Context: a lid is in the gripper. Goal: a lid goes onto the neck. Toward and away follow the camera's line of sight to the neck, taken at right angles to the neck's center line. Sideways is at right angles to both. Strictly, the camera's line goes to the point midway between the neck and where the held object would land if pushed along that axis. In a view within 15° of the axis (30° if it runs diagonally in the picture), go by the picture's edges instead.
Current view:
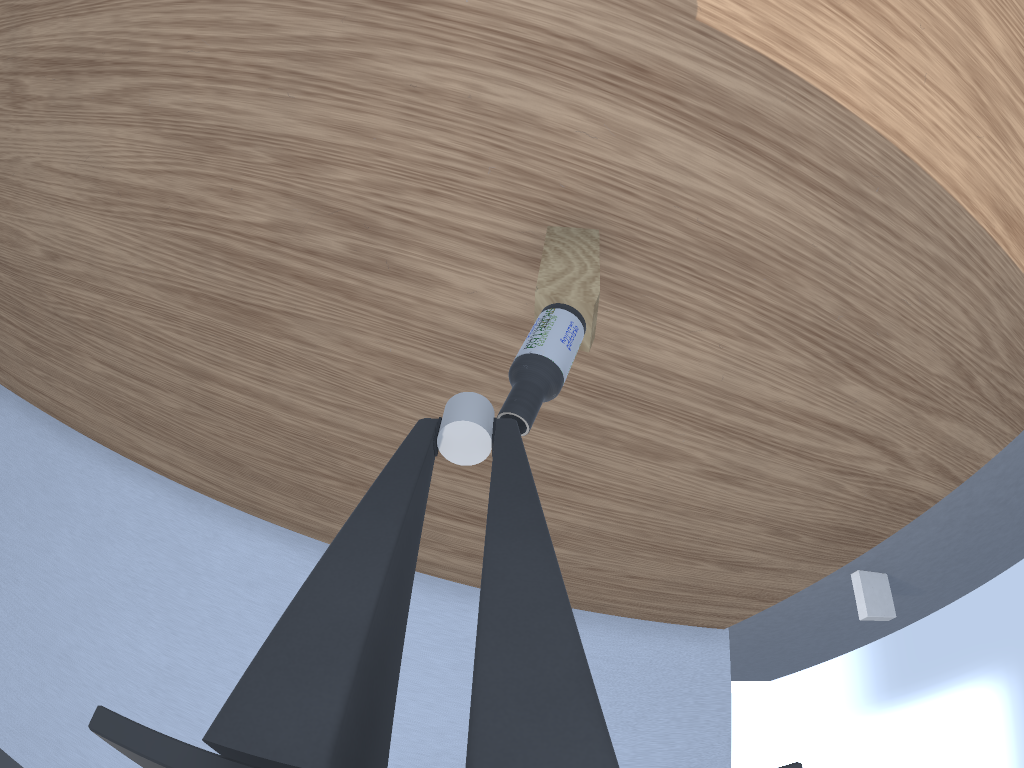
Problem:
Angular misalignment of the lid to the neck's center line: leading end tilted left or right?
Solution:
Left
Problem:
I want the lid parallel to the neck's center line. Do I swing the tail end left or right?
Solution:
Left
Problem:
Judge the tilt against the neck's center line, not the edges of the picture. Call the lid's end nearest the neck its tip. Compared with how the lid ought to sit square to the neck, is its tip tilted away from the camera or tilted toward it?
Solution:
Away from the camera
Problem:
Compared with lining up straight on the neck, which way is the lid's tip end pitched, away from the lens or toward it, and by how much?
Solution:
Away from the lens, 23°
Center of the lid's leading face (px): (469, 413)
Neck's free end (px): (512, 424)
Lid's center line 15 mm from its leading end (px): (465, 438)
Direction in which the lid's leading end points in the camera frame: [0.00, -0.47, 0.88]
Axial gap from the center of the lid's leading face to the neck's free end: 3.7 mm
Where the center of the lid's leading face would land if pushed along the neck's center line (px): (473, 405)
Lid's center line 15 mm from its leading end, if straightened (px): (450, 446)
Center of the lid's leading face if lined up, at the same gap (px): (509, 432)
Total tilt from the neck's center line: 26°
